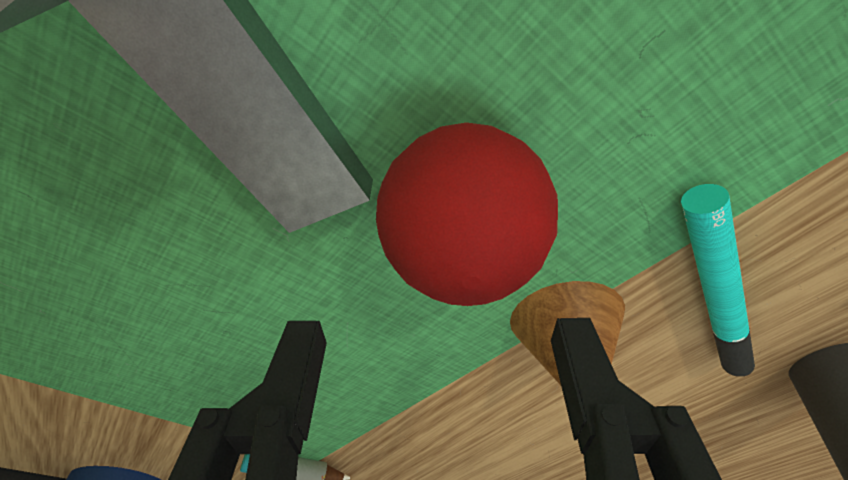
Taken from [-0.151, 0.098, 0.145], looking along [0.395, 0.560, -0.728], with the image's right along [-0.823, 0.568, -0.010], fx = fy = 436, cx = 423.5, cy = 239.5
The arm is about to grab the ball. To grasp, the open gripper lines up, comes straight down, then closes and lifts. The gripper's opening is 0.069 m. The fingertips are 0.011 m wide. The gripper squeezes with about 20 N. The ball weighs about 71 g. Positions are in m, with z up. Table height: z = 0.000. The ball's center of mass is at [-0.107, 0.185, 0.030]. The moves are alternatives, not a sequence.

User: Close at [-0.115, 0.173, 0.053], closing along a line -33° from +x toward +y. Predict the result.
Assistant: It slips out of the fingers as they lift.

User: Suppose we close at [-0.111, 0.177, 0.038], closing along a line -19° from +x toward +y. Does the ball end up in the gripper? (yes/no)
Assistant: yes

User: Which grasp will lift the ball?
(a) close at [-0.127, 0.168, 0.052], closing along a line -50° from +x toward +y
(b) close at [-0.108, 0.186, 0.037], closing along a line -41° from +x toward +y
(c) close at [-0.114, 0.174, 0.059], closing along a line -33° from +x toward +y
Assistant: (b)

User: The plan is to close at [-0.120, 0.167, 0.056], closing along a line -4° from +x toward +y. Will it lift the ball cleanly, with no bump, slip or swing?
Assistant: No
